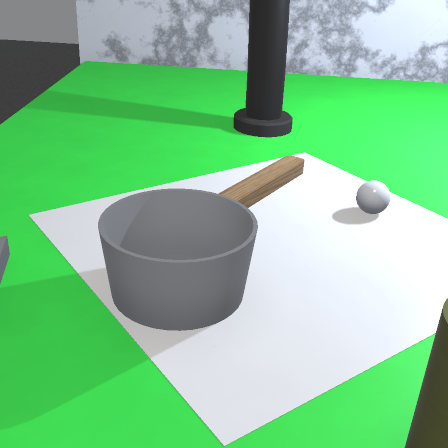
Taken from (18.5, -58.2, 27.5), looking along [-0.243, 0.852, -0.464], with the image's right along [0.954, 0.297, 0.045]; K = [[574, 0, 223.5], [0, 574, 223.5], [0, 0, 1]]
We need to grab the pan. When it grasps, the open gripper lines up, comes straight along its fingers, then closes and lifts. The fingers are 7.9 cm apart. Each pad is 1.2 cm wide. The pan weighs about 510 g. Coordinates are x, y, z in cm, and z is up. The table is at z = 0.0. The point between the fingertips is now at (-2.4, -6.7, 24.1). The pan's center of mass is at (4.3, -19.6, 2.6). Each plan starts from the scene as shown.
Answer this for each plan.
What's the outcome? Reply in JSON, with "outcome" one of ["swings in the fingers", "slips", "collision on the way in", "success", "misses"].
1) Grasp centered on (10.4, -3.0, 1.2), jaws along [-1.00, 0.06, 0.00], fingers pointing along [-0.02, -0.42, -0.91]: {"outcome": "swings in the fingers"}
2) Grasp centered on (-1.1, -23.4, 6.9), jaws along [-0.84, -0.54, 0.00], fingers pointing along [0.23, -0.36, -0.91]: {"outcome": "misses"}
